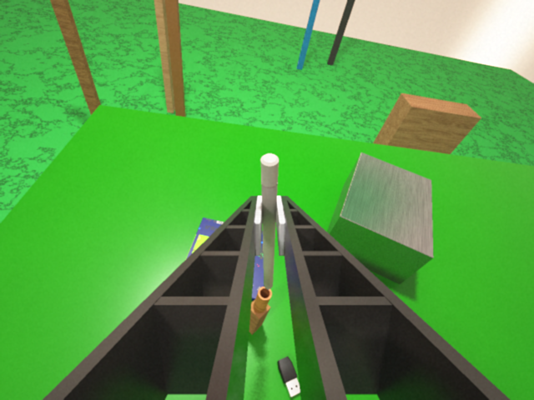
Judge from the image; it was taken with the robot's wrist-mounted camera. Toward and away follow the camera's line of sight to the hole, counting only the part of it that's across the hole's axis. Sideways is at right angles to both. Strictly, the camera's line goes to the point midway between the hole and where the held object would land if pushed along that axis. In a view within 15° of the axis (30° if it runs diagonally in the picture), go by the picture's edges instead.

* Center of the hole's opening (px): [264, 293]
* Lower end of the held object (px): [268, 289]
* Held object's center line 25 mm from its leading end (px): [268, 277]
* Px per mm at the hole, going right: 1.2
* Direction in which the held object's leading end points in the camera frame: [0.00, 0.63, 0.78]
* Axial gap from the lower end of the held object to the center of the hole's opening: 15.5 mm
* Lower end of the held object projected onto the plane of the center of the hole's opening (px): [265, 296]
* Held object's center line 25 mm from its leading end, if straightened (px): [274, 275]
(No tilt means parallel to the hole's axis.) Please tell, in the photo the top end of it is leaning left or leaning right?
left
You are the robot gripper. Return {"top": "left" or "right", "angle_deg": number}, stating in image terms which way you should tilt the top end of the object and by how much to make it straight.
{"top": "right", "angle_deg": 8}
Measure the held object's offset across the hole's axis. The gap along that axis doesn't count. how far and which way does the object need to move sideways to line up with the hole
1.5 mm left
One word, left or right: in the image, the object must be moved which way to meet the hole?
left
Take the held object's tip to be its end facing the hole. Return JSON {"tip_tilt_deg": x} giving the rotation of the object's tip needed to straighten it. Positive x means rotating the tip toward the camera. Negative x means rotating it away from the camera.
{"tip_tilt_deg": 7}
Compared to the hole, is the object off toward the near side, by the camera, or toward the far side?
Toward the near side, 3.0 mm.
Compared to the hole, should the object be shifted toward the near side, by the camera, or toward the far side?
Toward the far side, 3.0 mm.
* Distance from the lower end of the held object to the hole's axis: 3.4 mm
